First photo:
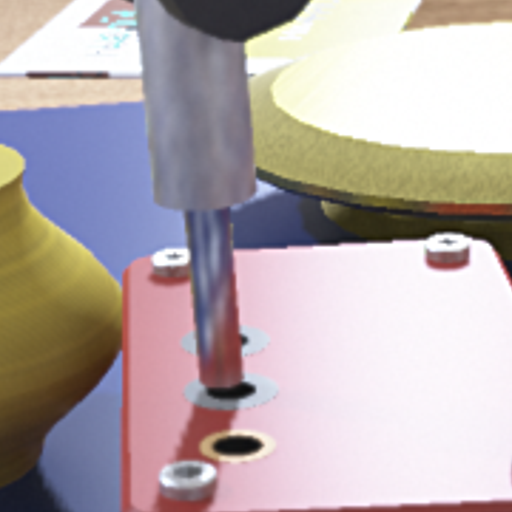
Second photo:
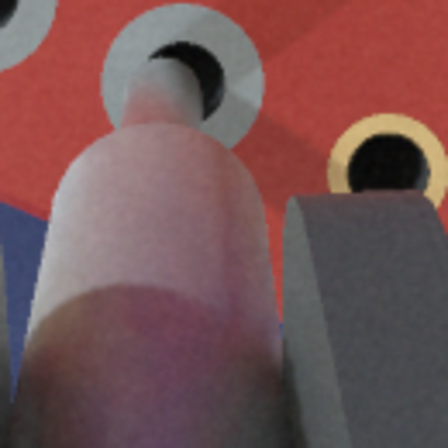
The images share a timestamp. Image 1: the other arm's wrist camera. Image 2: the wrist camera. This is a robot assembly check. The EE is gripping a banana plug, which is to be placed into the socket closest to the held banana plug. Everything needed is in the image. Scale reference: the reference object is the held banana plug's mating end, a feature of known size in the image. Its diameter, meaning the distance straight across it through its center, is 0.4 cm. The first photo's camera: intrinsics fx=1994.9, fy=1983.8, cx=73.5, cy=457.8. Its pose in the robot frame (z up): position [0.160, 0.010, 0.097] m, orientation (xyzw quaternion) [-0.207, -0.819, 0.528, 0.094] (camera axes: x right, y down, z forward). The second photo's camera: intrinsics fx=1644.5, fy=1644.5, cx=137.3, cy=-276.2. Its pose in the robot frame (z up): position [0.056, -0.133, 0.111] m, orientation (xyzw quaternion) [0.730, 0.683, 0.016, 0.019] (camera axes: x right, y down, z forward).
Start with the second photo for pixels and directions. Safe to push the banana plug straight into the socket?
No. Tilt the banana plug's rear end 2.3° nearer to the camera, pivoting on its tip. Move the banana plug 1.1 mm to the right. Then push it straight in.
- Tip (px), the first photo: (222, 385)
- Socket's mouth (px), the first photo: (231, 390)
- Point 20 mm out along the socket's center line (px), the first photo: (223, 176)
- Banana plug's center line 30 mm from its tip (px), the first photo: (192, 57)
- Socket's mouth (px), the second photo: (182, 84)
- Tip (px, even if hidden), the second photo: (162, 91)
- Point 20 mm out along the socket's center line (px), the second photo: (194, 216)
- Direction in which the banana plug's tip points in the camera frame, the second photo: [0.03, -0.09, 1.00]
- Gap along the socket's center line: 0.2 mm
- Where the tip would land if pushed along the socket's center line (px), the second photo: (162, 90)
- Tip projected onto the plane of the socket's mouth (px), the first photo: (222, 387)
